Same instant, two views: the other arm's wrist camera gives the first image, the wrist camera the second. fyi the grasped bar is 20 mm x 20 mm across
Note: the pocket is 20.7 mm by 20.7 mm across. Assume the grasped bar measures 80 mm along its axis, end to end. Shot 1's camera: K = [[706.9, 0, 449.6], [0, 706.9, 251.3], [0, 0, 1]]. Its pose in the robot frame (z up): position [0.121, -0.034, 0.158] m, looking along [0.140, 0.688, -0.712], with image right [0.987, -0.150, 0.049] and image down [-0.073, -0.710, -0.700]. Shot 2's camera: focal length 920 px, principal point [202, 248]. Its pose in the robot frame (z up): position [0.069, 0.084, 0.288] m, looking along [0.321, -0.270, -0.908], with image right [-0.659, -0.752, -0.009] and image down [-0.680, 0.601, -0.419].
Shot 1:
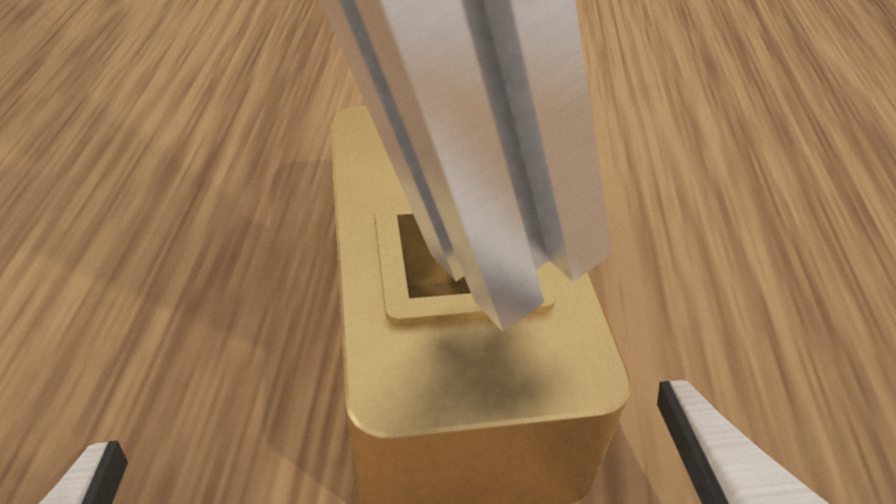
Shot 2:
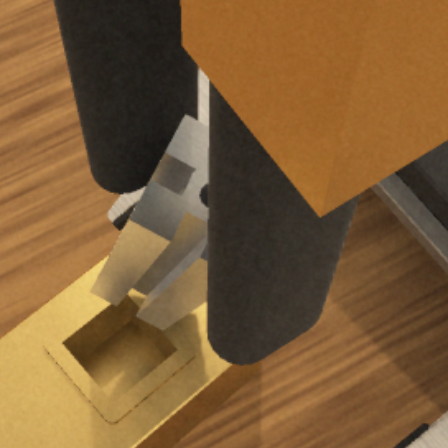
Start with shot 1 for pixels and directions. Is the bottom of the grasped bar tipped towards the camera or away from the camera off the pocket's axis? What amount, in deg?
away, 5 deg
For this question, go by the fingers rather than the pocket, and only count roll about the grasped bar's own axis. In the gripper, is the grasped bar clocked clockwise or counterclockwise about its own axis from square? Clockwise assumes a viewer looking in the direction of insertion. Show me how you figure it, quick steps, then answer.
Across its bottom, its midline runs from [465, 291] to [569, 219]
Square in the fingers, that would run from [454, 266] to [583, 242]
So it's rolled about 32° counterclockwise
Final answer: counterclockwise
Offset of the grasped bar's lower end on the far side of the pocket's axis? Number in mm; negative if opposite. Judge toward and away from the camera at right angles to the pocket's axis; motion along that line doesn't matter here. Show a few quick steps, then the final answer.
Shot 1: bottom at [518, 254], pocket at [460, 250]
Shot 2: bottom at [145, 275], pocket at [119, 346]
Let g be the gap along the axis, d the offset away from shot 1's camera, and s the offset to the right in shot 1
s ≈ 9.5 mm
In shot 1 it looks 0.0 mm out along the axis: 0.7 g + 0.71 d - 0.04 s = 0.0
In shot 2 it looks 10.6 mm across the axis (right is positive): -0.99 d - 0.15 s = 10.6
Solving: g = 12.9 mm, d = -12.1 mm
Final answer: -12.1
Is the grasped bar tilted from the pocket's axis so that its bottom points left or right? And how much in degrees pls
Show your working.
Bottom at [518, 254]
30 mm back along its center line: [471, 96]
If it were straight, that would be at [547, 83]
The difference has a component of 73.8 px left
At about 8.21 px/mm, that's 73.8 / 8.21 = 9.0 mm
Its top leans asin(9.0 / 30) = 17° that way, so its bottom points right
Final answer: right, 17 deg
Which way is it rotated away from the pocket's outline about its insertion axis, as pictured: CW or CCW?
CCW
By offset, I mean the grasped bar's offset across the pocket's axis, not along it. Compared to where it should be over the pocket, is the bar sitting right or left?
right
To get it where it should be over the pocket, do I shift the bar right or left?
left
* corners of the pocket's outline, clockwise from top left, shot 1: [396, 214], [505, 207], [529, 288], [408, 298]
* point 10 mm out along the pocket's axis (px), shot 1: [463, 208]
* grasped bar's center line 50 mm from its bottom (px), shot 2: [180, 233]
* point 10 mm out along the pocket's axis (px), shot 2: [115, 332]
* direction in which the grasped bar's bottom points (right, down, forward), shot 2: [-0.20, 0.19, 0.96]
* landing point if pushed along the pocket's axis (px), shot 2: [148, 294]
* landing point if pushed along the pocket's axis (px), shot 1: [509, 308]
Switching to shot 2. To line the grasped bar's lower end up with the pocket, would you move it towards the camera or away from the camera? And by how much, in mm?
towards, 11.9 mm
